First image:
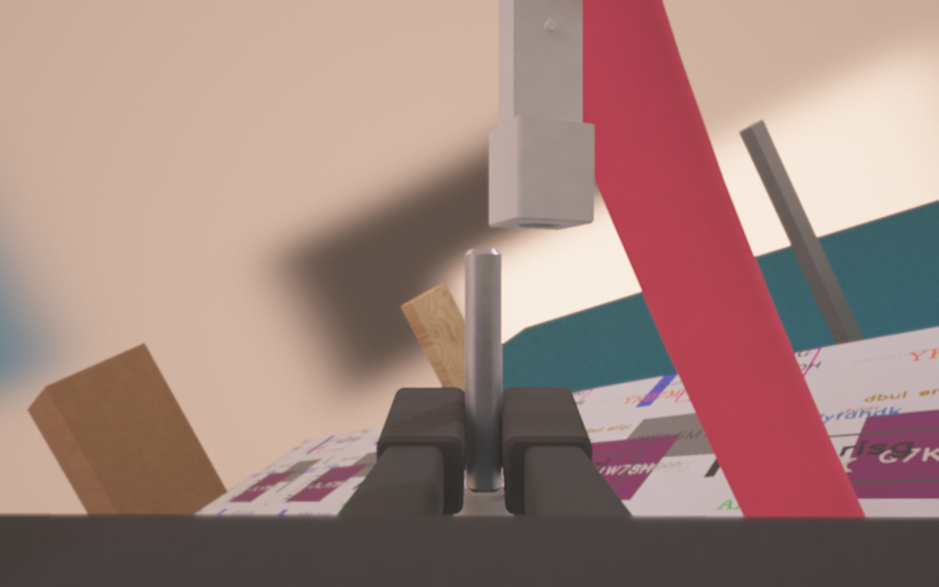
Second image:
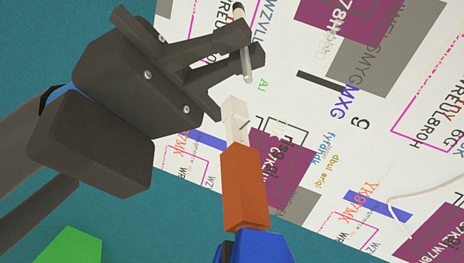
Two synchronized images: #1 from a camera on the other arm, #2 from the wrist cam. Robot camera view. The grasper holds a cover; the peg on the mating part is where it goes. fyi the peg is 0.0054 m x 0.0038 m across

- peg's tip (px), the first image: (483, 249)
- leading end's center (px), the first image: (540, 225)
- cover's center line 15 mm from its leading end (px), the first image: (540, 104)
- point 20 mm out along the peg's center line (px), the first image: (482, 110)
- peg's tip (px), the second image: (248, 80)
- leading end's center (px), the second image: (233, 103)
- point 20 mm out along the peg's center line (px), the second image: (252, 111)
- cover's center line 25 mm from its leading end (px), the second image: (238, 143)
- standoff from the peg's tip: 2.3 mm
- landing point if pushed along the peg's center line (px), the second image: (233, 100)
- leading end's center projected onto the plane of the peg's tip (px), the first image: (540, 243)
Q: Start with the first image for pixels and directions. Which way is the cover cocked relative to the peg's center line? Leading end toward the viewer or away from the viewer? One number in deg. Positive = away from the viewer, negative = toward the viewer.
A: -1
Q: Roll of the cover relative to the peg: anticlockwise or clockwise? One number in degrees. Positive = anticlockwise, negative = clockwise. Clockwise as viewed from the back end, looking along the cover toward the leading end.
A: 23
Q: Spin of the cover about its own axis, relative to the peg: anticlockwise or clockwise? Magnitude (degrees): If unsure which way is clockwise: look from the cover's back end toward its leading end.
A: 23 degrees anticlockwise
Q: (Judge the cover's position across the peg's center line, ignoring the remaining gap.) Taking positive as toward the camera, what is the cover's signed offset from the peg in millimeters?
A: +12.3 mm
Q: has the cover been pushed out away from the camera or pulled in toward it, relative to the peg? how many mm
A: pulled in toward the camera, 12.3 mm
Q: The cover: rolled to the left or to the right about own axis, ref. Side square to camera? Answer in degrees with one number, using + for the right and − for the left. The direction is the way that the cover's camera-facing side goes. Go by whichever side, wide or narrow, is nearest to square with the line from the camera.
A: 29
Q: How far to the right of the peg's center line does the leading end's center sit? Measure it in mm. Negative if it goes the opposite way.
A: 7.6
